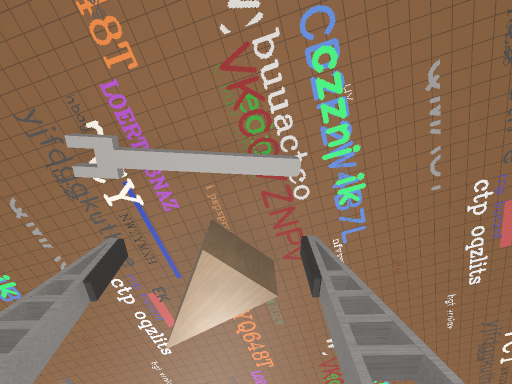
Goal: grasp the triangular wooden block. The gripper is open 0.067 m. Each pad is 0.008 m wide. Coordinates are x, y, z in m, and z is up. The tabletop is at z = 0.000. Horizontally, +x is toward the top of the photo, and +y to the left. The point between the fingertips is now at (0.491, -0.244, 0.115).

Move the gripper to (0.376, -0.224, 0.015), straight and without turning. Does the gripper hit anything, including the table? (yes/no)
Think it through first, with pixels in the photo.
Path of the gripper's tip: (214, 245) to (216, 282)
Height above the table: 0.115 m to 0.015 m
After 0.115 m, a finger hits the triangular wooden block at (258, 284).
Answer: yes

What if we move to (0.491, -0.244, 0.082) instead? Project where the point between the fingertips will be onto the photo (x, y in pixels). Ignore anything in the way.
(223, 205)

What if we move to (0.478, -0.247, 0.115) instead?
(224, 273)

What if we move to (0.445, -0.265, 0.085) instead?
(263, 278)
